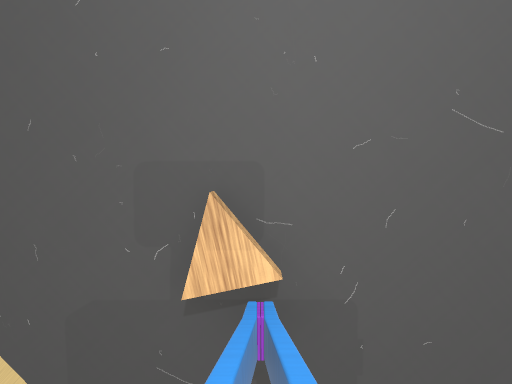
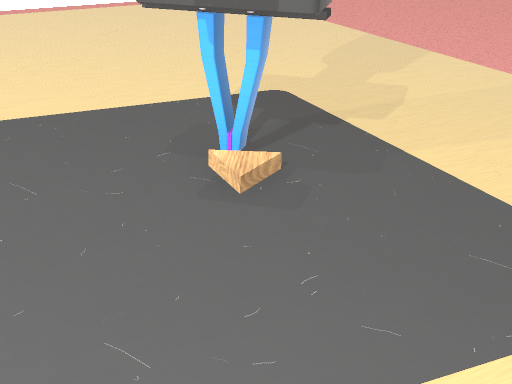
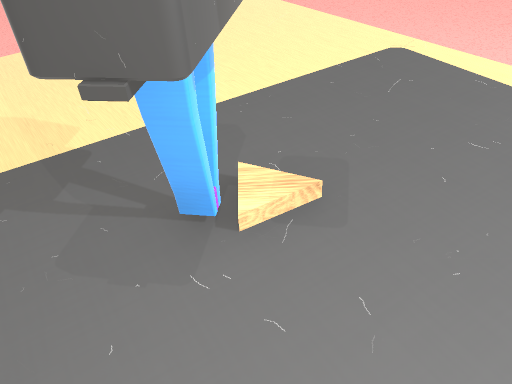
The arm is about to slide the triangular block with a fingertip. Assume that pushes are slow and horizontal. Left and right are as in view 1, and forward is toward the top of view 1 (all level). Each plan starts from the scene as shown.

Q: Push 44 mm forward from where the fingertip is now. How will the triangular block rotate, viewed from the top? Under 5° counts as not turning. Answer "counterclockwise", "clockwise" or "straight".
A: counterclockwise

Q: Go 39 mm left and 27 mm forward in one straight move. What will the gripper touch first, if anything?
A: The triangular block

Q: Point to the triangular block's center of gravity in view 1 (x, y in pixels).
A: (226, 254)

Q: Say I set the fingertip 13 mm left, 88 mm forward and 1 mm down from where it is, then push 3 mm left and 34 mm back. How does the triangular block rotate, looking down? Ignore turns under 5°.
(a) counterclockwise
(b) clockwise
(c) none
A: a

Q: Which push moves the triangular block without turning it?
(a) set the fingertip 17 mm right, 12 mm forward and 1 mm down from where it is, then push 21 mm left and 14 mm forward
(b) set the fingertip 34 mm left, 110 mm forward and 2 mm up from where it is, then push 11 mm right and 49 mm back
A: (b)

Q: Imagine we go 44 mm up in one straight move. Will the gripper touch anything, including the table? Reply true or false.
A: false

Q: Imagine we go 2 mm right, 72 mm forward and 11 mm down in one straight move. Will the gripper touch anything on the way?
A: Yes.

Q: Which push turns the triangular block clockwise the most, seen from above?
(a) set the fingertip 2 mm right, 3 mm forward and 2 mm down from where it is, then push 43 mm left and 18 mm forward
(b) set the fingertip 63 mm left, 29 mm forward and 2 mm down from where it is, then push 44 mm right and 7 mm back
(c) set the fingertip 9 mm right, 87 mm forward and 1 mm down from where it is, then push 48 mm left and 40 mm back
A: (a)
